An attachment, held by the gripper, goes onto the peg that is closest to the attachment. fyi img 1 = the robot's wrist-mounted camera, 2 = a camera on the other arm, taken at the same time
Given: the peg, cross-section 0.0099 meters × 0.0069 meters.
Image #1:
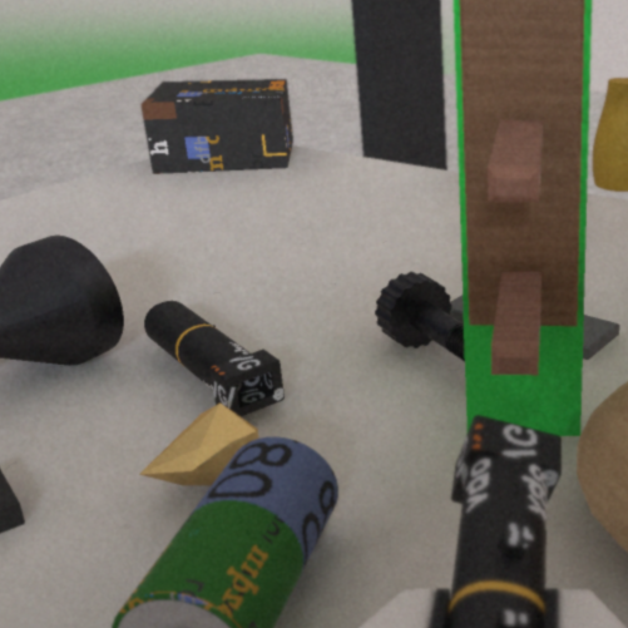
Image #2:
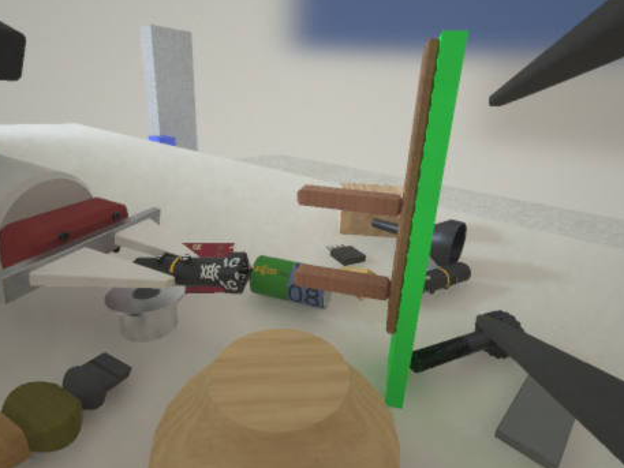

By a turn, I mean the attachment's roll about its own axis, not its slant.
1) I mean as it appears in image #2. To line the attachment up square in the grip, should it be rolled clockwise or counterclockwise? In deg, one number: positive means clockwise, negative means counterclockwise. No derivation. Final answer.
18
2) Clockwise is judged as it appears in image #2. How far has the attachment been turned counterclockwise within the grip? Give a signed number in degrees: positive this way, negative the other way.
18
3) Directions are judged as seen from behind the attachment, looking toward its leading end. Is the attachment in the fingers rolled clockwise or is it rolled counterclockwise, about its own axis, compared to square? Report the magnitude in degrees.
18 deg clockwise
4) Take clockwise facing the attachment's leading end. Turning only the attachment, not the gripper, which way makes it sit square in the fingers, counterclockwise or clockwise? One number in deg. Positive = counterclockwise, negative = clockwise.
-18
